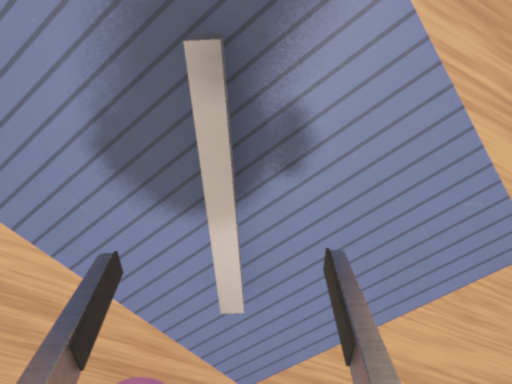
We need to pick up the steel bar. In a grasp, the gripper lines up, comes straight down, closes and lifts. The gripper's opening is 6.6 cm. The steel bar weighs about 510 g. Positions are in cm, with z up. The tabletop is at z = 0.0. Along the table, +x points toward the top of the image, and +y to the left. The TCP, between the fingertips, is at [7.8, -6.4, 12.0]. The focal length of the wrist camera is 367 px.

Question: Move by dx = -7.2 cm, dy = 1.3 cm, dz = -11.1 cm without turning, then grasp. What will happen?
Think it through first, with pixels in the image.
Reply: Open fingertips: [171, 228] and [267, 226]
Their height above the table: 1.0 cm
Way in: clear.
The fingers overlap it by 0.9 cm from their tips.
Width at the pads: 1.8 cm
Once gripped, the pads press on it head-on.
Weight: about 510 g
Center of mass: [221, 199], 2.2 cm horizontally from the middle of where it's gripped
The pads can hold that.
Answer: It's held firmly, and lifts cleanly.

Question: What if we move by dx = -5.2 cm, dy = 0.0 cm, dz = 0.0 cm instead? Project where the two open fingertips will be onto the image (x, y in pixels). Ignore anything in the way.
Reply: [146, 358] and [311, 355]

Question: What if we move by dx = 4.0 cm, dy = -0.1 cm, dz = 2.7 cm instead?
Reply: [47, 209] and [371, 205]

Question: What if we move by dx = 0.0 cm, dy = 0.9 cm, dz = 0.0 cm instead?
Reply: [92, 261] and [296, 259]

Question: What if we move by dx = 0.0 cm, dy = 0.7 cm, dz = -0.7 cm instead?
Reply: [105, 247] and [298, 244]

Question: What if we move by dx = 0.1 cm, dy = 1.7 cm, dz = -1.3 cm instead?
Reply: [82, 233] and [269, 230]

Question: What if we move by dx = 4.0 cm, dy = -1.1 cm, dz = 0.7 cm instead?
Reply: [126, 163] and [389, 160]

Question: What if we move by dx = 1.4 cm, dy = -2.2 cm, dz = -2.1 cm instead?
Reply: [193, 192] and [380, 189]

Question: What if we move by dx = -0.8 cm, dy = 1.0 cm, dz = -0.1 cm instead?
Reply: [95, 279] and [291, 276]
